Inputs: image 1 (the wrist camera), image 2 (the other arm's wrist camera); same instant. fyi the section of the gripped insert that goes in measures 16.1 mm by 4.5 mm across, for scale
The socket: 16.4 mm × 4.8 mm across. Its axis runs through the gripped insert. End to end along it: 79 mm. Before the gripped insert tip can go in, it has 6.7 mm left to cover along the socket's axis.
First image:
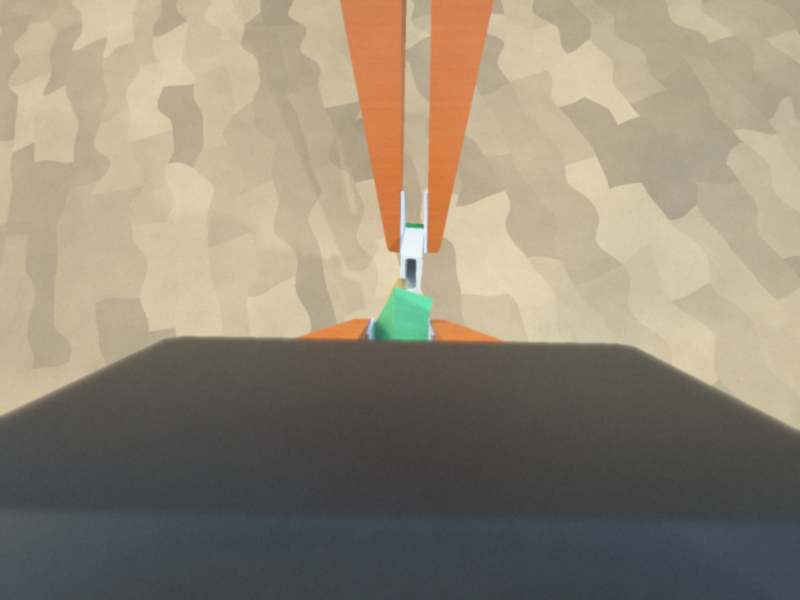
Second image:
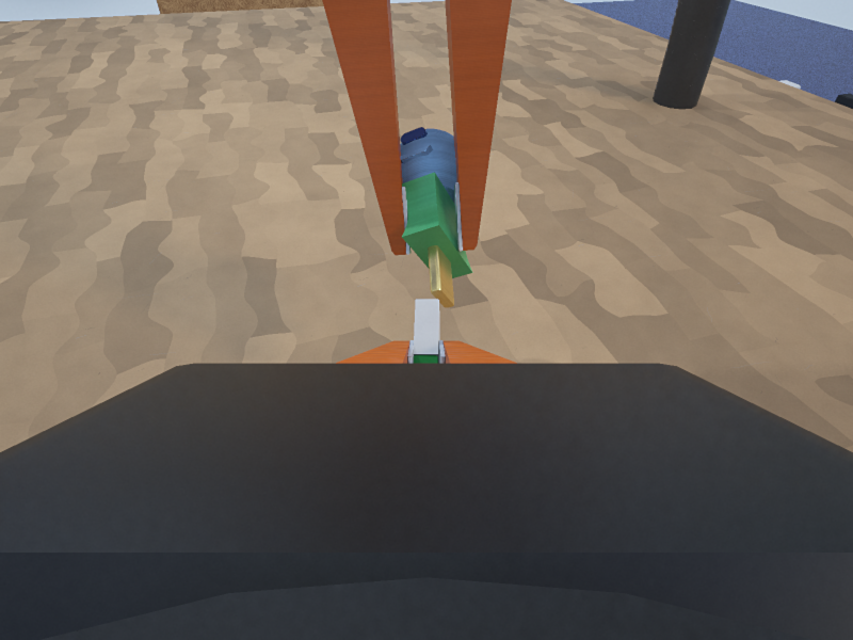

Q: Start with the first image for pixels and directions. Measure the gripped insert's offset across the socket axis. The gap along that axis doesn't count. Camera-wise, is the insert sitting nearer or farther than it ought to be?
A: farther

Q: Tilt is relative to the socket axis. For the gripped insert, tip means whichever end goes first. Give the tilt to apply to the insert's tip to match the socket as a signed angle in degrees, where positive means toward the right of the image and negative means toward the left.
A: +5°

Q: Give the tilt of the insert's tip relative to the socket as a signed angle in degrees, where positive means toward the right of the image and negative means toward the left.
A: -5°

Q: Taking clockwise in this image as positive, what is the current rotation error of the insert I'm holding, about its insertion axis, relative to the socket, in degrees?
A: +22°

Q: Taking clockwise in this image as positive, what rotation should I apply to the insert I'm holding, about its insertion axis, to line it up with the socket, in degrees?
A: -22°

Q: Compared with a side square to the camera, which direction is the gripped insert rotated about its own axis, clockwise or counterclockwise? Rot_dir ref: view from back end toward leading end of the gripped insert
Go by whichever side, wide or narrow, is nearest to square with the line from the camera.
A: clockwise

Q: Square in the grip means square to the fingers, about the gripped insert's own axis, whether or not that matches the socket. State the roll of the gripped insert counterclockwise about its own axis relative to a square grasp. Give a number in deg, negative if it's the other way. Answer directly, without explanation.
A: -22

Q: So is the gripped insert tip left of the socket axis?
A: yes

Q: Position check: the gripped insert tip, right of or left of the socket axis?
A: left
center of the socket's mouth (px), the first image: (410, 274)
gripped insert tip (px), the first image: (396, 290)
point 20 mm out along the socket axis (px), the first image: (406, 305)
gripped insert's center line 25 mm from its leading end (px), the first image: (395, 334)
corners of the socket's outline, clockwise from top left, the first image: (405, 258), (416, 259), (415, 289), (404, 289)
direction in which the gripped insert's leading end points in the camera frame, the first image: [0.01, -0.69, 0.72]
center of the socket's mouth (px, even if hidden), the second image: (428, 310)
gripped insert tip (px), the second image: (442, 299)
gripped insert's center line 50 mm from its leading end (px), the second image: (435, 199)
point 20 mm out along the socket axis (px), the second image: (429, 264)
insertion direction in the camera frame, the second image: [-0.03, 0.91, -0.40]
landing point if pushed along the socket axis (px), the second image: (442, 314)
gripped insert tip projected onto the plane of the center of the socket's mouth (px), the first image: (397, 281)

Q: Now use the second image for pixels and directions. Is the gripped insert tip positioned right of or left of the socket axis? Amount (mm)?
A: right, 6 mm
